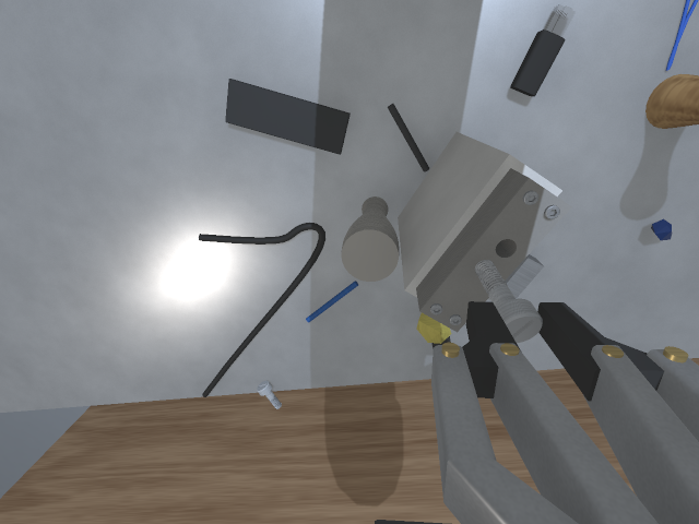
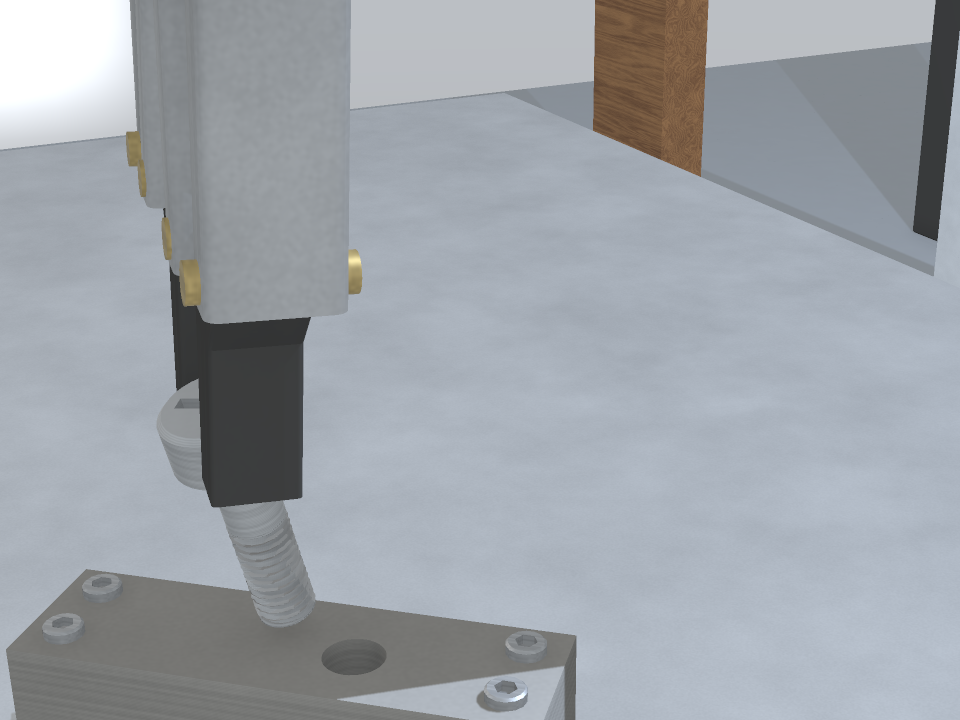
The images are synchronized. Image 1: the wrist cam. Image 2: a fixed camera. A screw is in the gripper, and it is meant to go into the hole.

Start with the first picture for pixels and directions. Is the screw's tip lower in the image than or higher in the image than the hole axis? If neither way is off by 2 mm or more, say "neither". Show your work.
Tip at (483, 266), hole at (506, 248)
Gap along the axis ≈ 3.3 mm
Pushed straight in, it lands at (481, 263)
Its miss has a component of 15.5 px toward the bottom of the picture
Scale that way ≈ 2.21 px/mm
Offset = 15.5 / 2.21 = 7.0 mm
Answer: lower

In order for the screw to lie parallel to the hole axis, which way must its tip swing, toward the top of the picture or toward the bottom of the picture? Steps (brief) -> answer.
Tip at (483, 266)
30 mm back along its center line: (516, 321)
If it were straight, that would be at (507, 306)
The difference has a component of 16.6 px toward the bottom of the picture
At about 2.53 px/mm, that's 16.6 / 2.53 = 6.6 mm
Its tail end leans asin(6.6 / 30) = 13° that way, so its tip points toward the top of the picture
Answer: down

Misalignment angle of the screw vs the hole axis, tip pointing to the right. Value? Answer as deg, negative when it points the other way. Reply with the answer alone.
-9

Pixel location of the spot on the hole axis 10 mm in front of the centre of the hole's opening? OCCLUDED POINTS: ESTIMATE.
(514, 258)

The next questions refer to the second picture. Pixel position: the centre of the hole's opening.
(354, 656)

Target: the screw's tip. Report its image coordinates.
(287, 607)

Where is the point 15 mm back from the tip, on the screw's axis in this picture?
(257, 522)

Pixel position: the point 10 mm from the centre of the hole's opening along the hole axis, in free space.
(350, 589)

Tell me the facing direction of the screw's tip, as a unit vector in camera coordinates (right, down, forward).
[0.18, 0.81, 0.55]

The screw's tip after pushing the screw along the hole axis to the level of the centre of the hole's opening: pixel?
(289, 629)
